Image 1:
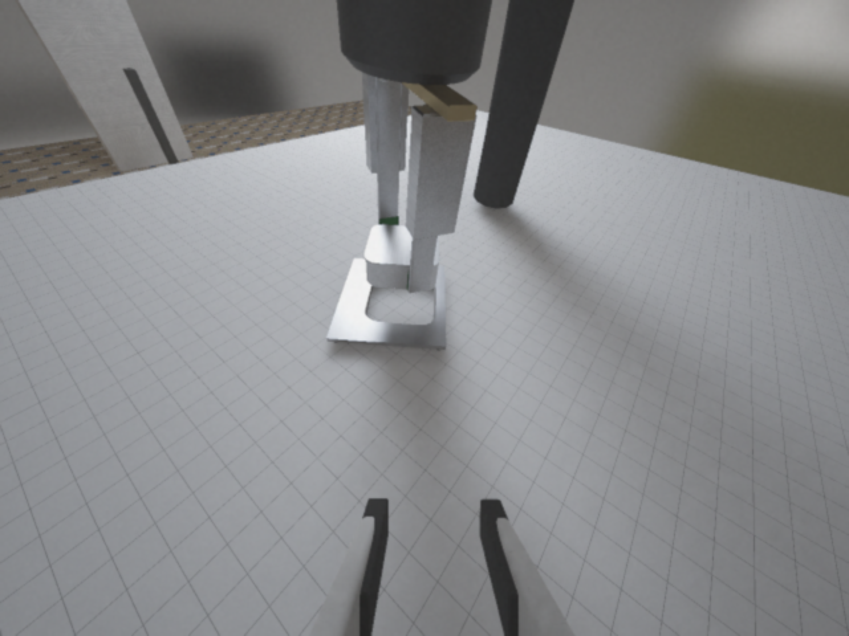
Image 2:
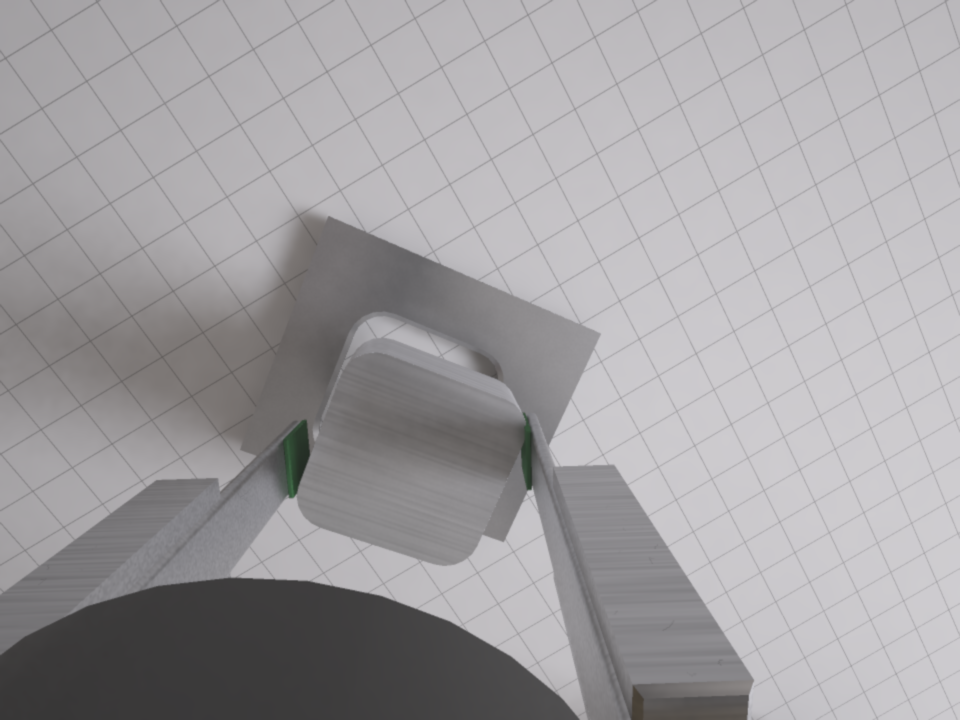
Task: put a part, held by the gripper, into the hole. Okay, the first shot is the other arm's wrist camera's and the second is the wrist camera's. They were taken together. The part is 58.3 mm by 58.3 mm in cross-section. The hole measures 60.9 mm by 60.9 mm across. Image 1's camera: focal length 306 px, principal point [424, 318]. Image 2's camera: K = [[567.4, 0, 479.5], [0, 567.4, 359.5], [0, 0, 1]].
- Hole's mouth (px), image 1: [402, 298]
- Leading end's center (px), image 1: [402, 267]
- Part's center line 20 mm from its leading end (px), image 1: [403, 248]
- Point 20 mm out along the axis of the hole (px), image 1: [402, 282]
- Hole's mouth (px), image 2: [409, 406]
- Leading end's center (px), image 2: [414, 436]
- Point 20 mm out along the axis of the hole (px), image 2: [407, 421]
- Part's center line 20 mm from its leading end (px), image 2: [412, 459]
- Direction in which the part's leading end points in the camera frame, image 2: [-0.09, -0.22, 0.97]
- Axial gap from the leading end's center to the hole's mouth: 33.8 mm
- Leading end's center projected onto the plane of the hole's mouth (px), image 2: [415, 408]
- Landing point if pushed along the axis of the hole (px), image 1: [402, 297]
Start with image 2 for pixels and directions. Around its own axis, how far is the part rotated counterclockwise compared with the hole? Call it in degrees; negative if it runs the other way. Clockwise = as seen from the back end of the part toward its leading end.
+1
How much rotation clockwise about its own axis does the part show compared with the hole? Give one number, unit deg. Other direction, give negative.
-1
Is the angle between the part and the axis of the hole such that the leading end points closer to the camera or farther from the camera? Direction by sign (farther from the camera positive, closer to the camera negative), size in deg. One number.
-1
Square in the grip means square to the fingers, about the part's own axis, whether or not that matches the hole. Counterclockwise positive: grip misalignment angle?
-24°
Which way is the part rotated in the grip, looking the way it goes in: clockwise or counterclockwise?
clockwise
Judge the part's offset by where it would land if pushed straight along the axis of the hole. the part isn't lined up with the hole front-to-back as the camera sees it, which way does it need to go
forward, toward the camera
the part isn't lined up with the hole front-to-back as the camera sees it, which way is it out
back, away from the camera
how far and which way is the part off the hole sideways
2.6 mm right
